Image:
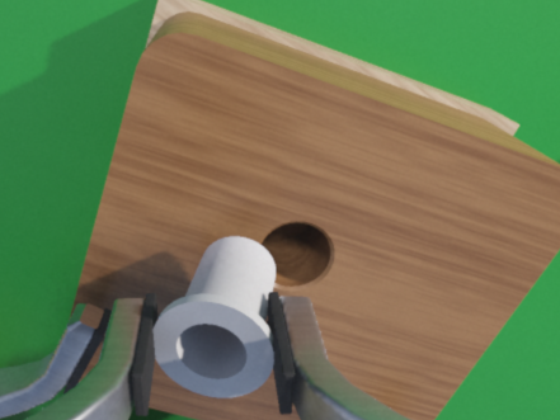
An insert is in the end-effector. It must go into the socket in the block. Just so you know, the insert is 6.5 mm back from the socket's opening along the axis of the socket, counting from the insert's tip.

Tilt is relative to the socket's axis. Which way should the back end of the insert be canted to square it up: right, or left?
It should be canted right.
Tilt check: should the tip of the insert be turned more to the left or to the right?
left
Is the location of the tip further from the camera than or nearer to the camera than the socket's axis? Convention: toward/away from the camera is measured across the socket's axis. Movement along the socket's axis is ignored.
Nearer
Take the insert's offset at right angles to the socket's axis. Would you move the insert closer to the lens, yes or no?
No
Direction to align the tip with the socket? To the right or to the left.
Right
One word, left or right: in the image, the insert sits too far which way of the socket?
left
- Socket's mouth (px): (294, 257)
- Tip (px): (238, 269)
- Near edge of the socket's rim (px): (289, 225)
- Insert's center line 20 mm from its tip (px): (217, 333)
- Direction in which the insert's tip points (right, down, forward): [0.22, -0.52, 0.82]
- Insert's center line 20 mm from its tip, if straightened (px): (243, 329)
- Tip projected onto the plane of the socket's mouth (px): (236, 253)
